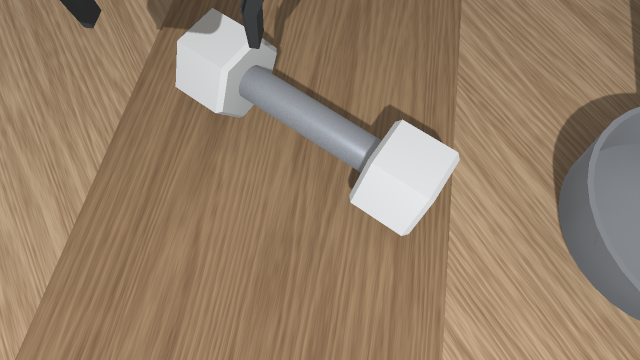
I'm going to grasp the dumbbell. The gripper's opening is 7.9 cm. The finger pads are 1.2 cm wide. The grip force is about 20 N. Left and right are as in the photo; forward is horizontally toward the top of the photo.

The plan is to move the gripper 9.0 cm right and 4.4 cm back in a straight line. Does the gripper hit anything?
No.
